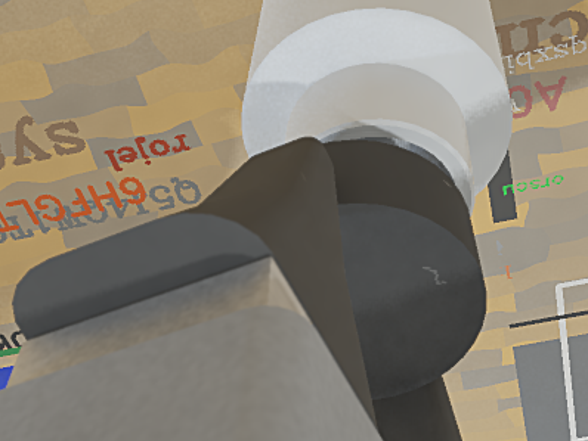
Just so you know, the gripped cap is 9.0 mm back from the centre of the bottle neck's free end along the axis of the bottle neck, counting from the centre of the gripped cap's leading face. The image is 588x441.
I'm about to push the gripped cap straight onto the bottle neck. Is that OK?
No. Tilt the gripped cap's rear end 2° left and 4° to the far side, pivoting on its leading end. Shift the gripped cap 3.6 mm right. Then guide it straight on.
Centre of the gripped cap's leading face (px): (352, 240)
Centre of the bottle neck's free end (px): (376, 202)
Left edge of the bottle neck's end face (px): (282, 201)
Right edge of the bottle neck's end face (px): (471, 203)
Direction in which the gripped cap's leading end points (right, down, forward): [0.00, -0.57, 0.82]
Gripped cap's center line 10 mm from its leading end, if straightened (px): (351, 288)
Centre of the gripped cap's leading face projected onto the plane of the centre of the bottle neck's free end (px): (353, 201)
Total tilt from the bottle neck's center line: 4°
